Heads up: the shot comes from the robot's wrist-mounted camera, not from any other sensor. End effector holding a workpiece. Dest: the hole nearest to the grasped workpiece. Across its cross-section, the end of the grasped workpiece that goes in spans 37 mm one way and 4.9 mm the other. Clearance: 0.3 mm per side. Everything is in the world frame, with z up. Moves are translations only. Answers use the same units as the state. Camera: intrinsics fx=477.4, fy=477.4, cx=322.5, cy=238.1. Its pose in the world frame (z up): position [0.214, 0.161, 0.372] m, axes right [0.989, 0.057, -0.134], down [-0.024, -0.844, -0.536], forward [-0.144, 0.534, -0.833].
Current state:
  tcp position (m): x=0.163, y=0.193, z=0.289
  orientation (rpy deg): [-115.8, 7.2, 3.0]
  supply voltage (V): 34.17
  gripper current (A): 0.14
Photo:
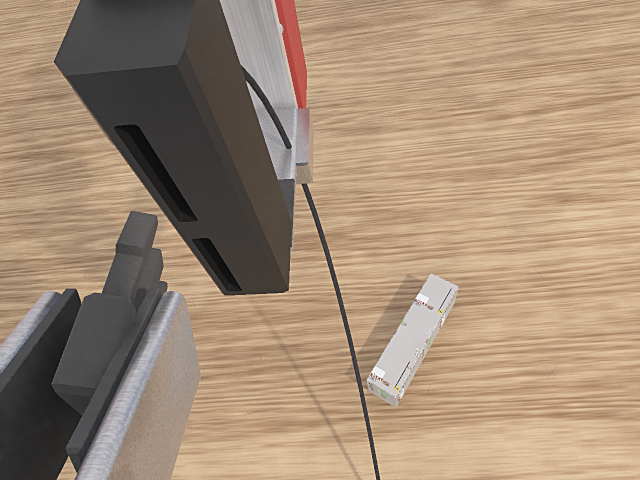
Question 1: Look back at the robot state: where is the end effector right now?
x=0.163, y=0.193, z=0.289
